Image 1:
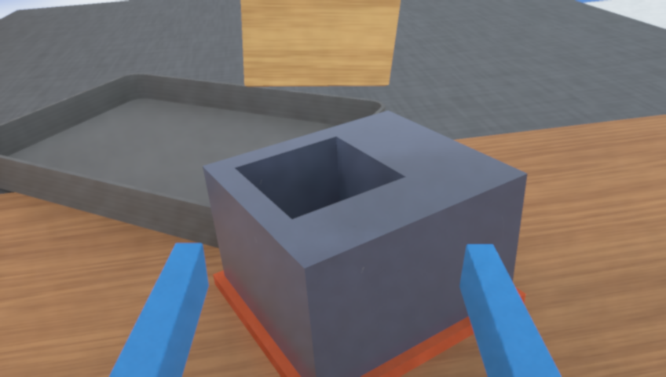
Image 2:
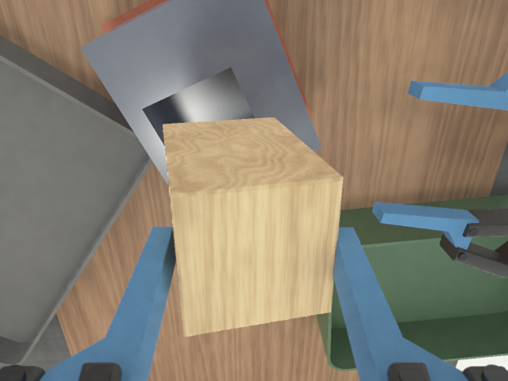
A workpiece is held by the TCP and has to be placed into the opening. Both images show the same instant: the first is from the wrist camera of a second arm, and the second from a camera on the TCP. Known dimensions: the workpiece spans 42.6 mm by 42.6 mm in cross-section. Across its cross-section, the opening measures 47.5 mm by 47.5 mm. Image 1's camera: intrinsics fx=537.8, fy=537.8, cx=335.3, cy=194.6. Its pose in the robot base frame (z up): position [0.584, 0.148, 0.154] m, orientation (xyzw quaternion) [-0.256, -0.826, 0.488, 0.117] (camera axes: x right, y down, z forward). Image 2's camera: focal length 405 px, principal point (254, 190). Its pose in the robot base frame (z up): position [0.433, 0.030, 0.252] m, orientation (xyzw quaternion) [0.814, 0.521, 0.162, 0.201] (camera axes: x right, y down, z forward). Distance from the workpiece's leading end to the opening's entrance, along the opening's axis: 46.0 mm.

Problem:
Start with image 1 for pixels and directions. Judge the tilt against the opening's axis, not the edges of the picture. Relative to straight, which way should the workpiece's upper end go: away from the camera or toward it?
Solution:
Its upper end should go away from the camera.
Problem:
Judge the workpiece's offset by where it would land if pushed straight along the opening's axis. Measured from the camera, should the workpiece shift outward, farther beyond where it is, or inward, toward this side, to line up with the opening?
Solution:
Outward
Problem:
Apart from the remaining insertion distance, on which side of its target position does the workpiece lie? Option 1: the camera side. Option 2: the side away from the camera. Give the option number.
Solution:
1
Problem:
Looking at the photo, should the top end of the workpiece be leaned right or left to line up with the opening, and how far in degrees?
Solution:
Left, 6°
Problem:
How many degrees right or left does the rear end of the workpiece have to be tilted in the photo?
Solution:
6° left.
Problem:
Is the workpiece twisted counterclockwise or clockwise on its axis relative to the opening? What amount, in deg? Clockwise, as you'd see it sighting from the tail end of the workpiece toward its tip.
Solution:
clockwise, 24 degrees
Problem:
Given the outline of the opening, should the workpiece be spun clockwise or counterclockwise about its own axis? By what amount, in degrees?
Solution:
counterclockwise, 24 degrees
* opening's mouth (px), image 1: (317, 172)
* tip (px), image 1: (310, 56)
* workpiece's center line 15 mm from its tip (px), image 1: (312, 10)
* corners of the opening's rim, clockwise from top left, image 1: (234, 167), (336, 136), (406, 176), (291, 219)
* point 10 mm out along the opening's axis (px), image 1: (315, 148)
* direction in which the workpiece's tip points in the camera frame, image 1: [-0.07, 0.78, 0.63]
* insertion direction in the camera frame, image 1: [0.06, 0.87, 0.50]
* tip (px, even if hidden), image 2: (221, 172)
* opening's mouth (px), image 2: (208, 131)
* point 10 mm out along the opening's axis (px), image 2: (207, 138)
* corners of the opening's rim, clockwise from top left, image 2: (141, 108), (231, 67), (270, 151), (189, 186)
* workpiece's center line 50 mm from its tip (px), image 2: (248, 233)
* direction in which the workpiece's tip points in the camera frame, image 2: [-0.23, -0.40, 0.89]
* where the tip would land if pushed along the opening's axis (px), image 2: (223, 130)
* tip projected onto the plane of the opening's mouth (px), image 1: (320, 180)
